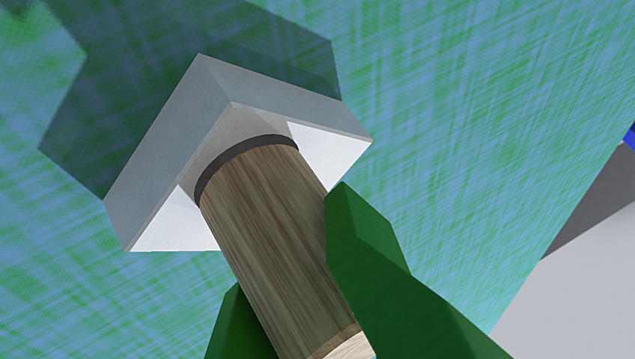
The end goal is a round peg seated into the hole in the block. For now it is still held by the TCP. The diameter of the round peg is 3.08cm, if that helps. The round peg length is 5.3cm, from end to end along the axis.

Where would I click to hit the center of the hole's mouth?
(248, 177)
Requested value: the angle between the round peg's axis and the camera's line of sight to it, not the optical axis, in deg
57°
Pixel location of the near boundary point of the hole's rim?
(230, 147)
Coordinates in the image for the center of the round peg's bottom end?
(250, 182)
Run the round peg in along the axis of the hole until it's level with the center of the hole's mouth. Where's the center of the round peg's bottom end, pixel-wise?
(249, 179)
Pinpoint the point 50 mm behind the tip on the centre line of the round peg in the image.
(349, 341)
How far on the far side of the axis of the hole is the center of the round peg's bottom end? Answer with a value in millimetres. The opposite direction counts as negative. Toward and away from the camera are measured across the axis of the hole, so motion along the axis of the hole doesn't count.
1.0
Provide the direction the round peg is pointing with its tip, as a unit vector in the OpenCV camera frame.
[-0.50, -0.71, 0.49]
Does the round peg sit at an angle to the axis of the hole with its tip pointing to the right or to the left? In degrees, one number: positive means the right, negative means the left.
0
